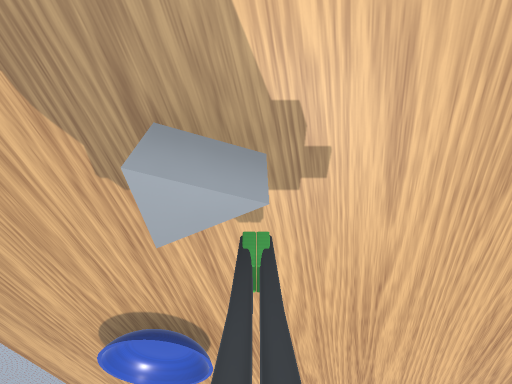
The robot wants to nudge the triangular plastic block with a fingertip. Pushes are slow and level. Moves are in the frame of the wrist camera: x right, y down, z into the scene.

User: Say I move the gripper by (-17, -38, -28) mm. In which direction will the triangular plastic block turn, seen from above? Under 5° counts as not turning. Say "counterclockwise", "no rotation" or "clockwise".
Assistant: counterclockwise

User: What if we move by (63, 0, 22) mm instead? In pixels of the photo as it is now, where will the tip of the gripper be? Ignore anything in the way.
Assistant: (367, 237)

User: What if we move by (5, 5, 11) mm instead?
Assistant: (265, 250)
